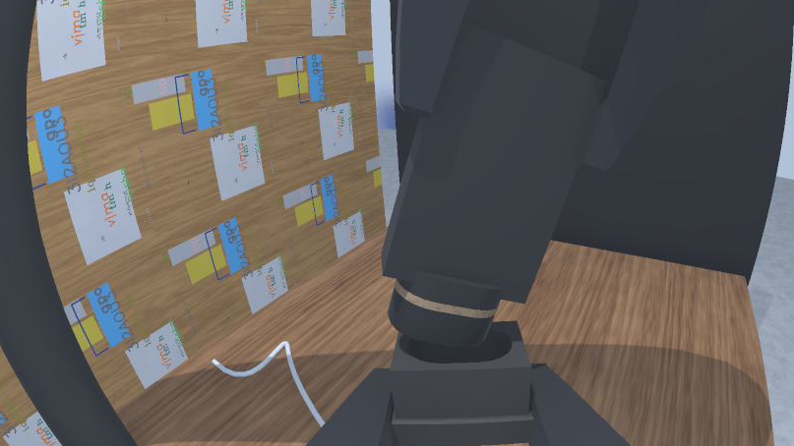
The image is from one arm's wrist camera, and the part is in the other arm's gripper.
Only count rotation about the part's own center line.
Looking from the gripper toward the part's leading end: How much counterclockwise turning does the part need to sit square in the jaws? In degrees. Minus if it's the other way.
0
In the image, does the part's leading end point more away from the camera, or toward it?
Away
